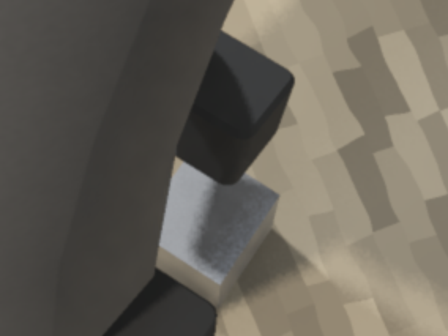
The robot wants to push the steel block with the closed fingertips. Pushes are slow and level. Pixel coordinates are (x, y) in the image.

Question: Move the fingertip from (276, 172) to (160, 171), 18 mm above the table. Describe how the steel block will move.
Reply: It slides, and turns counterclockwise by about 30° (seen from above).

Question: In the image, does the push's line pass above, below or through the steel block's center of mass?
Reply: Above it

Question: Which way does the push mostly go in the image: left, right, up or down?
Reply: left
